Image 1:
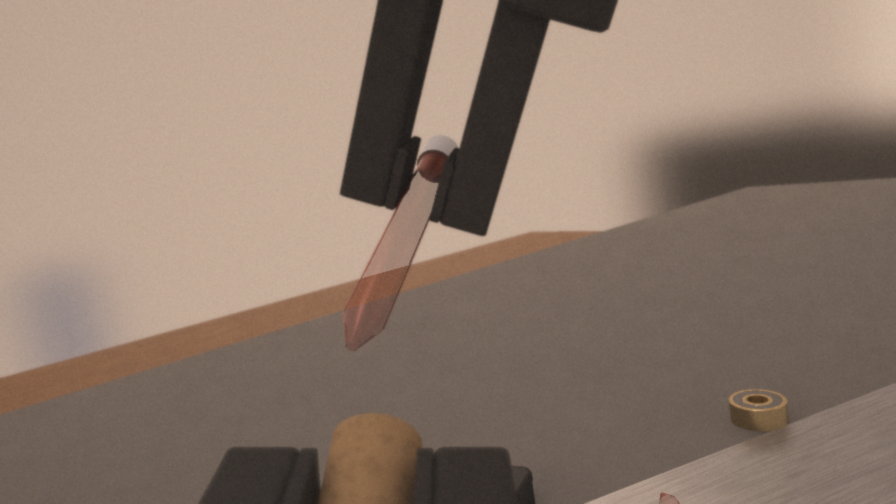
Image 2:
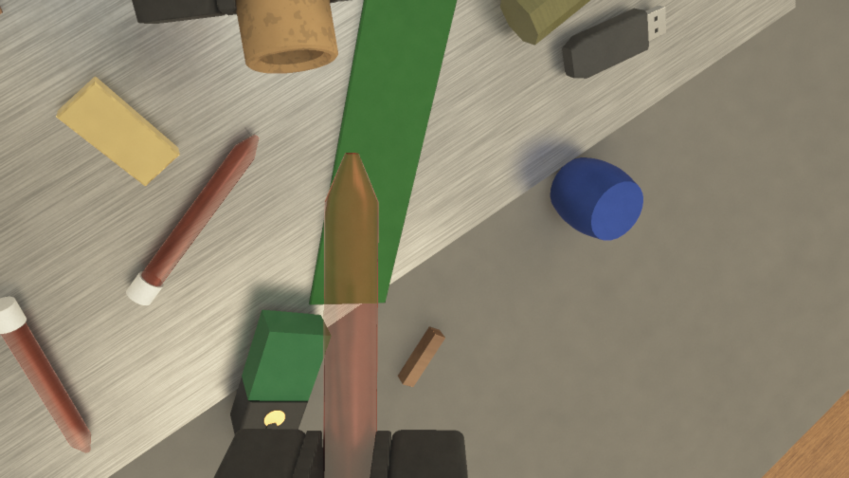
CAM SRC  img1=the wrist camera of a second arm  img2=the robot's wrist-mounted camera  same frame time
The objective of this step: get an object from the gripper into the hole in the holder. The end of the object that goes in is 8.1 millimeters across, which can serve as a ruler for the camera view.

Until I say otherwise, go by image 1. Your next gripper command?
Swing the object's tail end 10° to the left, pivoting on its tip. Shift the object 0.0069 m to the right and 0.0035 m away from the viewer. Then guide it straight in.
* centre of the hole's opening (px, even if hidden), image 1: (377,440)
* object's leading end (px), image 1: (351,346)
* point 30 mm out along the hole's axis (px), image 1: (395,312)
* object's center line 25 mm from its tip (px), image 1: (390,262)
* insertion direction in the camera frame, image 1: [-0.03, 0.59, -0.80]
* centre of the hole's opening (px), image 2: (293,61)
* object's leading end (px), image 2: (351,153)
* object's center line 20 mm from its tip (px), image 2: (351,286)
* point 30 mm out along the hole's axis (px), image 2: (326,253)
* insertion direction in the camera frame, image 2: [-0.16, -0.99, -0.05]
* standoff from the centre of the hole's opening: 0.0157 m
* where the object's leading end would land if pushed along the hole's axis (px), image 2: (334,48)
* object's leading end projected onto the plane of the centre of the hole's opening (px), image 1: (335,420)
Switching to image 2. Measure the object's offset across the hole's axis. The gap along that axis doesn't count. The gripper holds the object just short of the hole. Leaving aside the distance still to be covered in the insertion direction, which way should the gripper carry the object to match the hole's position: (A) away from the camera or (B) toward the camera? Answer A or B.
A
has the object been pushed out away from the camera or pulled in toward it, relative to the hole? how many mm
pulled in toward the camera, 4.4 mm
